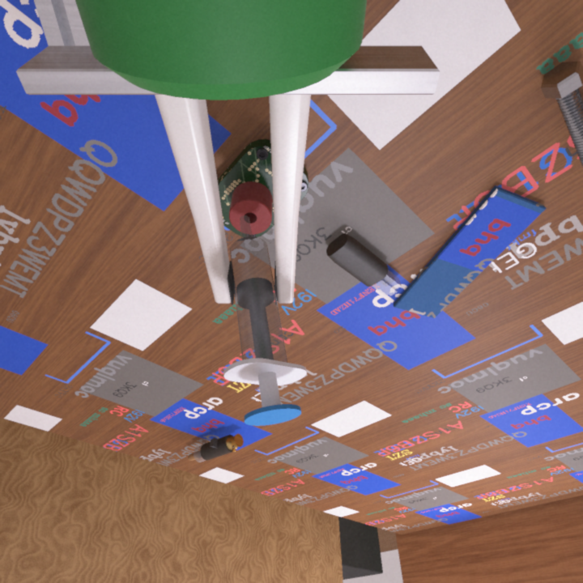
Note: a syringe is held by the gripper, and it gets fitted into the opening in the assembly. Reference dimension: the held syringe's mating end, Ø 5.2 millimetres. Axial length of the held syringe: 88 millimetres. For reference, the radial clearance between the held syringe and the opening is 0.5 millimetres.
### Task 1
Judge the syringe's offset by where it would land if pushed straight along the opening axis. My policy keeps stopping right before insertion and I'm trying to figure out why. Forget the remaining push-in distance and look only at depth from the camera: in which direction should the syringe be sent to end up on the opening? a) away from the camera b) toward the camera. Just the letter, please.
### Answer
a

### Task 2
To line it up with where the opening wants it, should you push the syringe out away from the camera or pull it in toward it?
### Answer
Push out

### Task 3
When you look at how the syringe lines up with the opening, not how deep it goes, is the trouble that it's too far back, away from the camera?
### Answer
No

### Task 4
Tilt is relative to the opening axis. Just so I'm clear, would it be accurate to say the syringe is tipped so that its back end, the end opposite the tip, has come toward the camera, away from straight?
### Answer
No

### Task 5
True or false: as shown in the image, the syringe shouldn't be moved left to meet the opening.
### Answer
True

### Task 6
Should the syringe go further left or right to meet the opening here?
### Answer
right

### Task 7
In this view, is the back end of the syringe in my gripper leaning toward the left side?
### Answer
No

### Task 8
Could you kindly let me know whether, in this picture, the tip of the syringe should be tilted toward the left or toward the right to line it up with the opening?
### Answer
The tip should be tilted toward the right.

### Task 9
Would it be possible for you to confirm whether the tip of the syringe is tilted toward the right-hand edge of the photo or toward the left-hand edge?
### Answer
It is tilted toward the left-hand edge.
